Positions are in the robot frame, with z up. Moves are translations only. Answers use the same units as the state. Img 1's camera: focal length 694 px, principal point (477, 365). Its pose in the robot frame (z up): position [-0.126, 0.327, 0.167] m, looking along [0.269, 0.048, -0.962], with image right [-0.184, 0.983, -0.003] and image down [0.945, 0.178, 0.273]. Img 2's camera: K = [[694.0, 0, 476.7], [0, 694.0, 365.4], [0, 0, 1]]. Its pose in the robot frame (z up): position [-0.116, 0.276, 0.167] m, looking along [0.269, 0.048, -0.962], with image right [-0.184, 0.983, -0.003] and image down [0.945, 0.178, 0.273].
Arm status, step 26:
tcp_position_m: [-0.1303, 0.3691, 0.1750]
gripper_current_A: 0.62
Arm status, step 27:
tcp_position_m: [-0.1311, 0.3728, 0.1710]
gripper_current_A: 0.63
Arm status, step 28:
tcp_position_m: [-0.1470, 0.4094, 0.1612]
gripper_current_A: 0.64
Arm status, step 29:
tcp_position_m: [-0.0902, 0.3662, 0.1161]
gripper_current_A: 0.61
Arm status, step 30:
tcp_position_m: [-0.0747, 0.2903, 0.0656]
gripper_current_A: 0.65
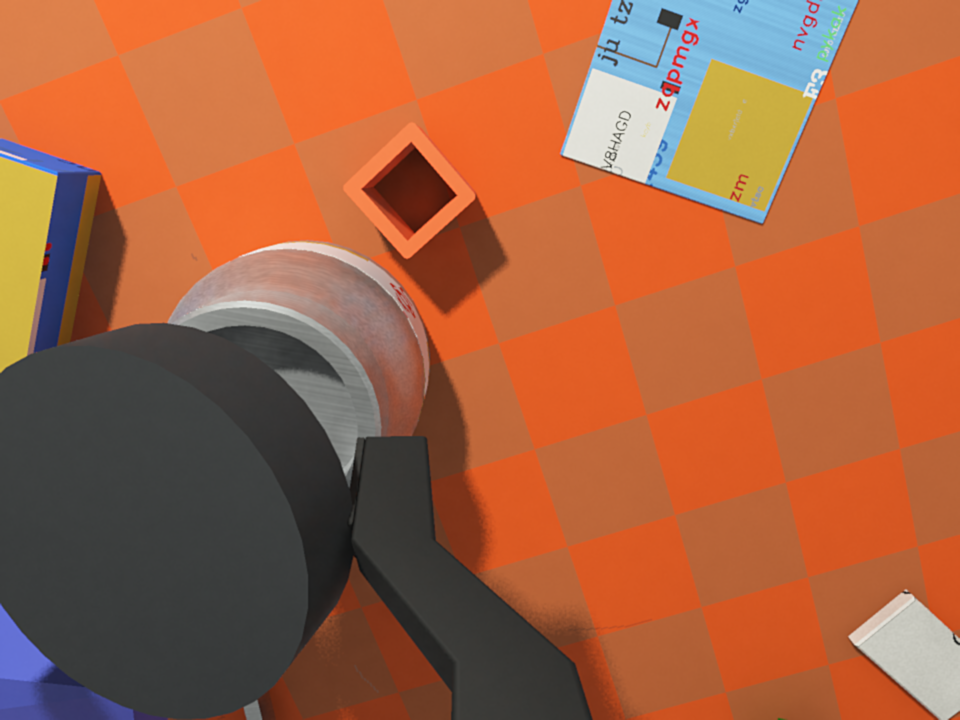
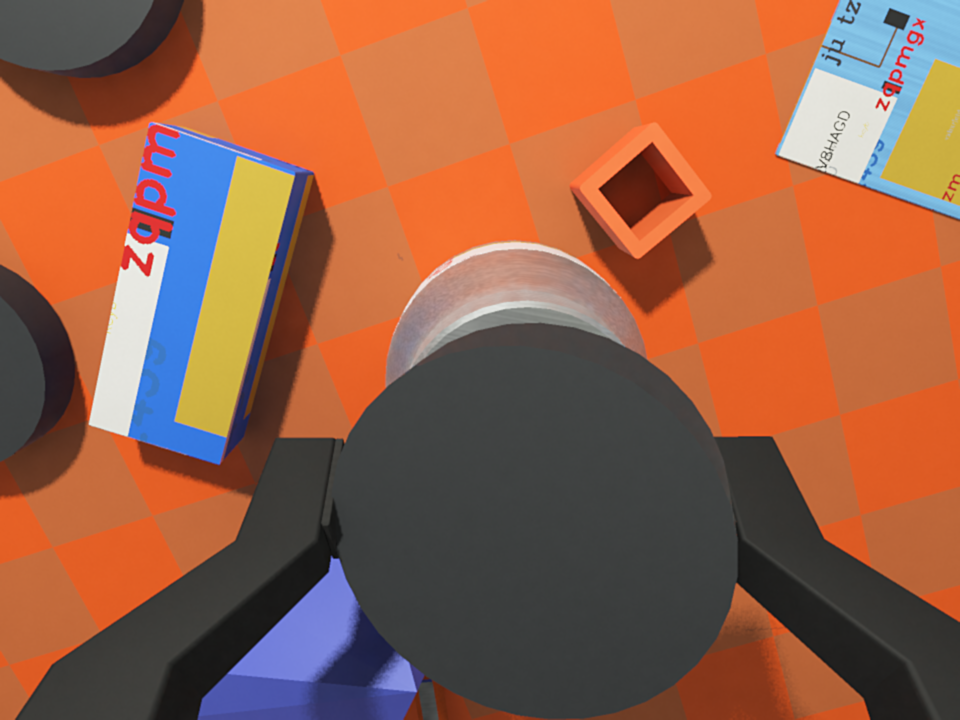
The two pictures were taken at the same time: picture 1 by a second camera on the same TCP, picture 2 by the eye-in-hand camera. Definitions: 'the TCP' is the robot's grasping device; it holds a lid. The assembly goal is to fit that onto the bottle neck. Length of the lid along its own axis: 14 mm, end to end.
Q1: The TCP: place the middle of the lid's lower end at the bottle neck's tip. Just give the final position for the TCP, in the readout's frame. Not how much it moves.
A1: [-0.0744, 0.2902, 0.0343]
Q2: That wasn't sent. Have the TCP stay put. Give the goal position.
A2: [-0.0747, 0.2903, 0.0656]
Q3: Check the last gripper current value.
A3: 0.65 A
